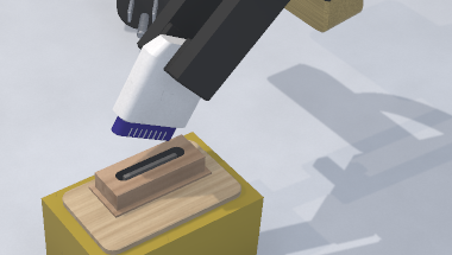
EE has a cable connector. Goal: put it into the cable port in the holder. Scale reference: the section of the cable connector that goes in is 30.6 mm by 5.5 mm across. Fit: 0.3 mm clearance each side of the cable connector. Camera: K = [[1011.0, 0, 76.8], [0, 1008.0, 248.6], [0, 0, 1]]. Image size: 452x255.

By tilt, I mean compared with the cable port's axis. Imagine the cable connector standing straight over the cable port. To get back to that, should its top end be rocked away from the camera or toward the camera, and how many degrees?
Toward the camera, 18 degrees.
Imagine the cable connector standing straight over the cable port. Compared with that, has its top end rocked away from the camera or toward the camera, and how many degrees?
Away from the camera, 18 degrees.
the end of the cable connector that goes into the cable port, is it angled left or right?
left
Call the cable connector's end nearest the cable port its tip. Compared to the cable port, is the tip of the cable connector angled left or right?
Left.
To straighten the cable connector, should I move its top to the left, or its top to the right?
Top to the left
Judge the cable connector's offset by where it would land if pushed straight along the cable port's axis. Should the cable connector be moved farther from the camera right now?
No
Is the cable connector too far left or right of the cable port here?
left
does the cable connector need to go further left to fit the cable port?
no
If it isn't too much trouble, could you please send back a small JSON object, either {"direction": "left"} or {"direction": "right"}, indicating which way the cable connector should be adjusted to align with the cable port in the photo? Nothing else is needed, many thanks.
{"direction": "right"}
